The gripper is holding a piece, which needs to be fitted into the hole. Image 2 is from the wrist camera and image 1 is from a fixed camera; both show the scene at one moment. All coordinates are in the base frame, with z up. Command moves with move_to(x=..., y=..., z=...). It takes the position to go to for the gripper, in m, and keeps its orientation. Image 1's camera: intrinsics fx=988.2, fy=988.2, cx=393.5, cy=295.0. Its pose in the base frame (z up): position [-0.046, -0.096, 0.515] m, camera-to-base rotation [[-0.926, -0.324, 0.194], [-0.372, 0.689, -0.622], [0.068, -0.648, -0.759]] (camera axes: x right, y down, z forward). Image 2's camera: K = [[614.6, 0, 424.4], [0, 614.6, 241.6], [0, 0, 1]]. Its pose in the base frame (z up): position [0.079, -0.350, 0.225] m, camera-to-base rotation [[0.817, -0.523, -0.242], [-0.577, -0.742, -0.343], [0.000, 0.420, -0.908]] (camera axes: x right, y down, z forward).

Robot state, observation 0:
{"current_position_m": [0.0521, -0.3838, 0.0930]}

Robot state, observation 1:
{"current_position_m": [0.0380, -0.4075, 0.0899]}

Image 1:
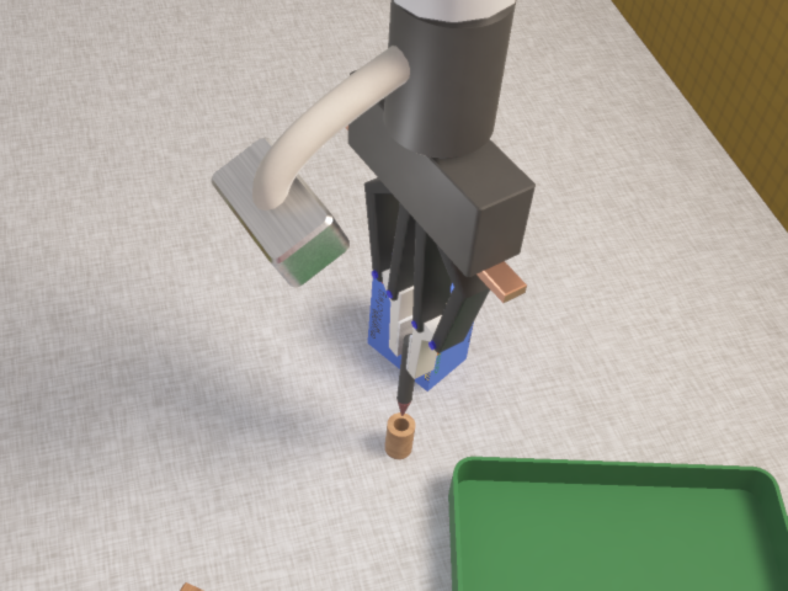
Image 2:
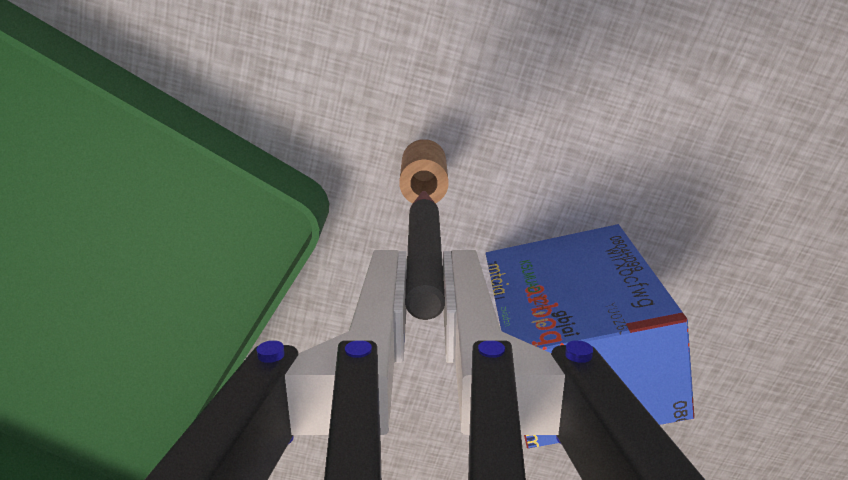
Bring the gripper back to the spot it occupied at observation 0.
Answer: move_to(x=0.0521, y=-0.3838, z=0.0930)
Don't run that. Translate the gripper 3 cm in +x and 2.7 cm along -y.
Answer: move_to(x=0.0680, y=-0.4345, z=0.0899)
